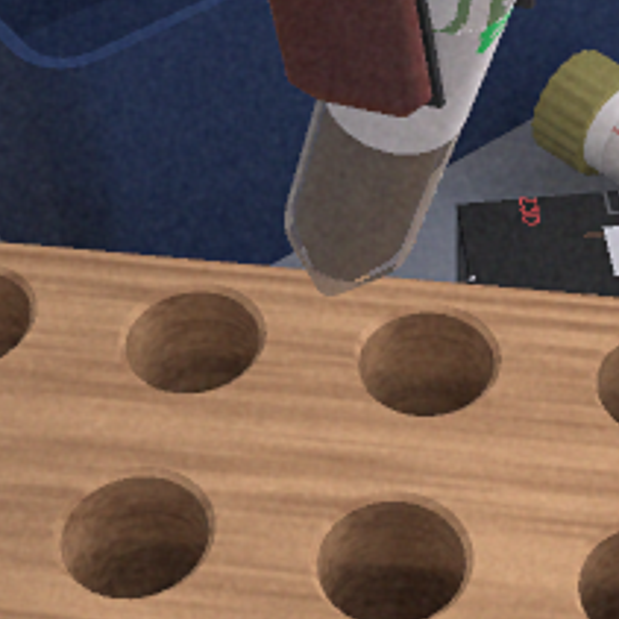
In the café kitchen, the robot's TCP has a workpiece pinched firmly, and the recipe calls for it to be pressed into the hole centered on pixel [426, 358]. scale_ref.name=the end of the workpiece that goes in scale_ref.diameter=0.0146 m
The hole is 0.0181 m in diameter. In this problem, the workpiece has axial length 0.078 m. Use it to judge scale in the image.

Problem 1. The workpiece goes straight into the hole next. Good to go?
No. Swing the workpiece's rear end 12° to the left and 14° away from the viewer, pivoting on its lower end. Move the workpiece 11 mm to the right and 11 mm away from the viewer. Then push it straight in.
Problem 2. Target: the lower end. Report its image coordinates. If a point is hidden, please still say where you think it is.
(329,282)
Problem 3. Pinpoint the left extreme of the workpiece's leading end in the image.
(314,281)
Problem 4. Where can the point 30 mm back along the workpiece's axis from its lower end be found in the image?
(379,140)
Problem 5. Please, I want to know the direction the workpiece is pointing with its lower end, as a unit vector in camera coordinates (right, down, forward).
[-0.23, 0.49, 0.84]
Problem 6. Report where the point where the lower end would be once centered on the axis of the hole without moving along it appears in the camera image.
(423,209)
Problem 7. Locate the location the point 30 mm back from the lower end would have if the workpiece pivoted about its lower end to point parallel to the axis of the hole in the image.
(314,87)
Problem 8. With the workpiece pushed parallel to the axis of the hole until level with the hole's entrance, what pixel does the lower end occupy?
(341,431)
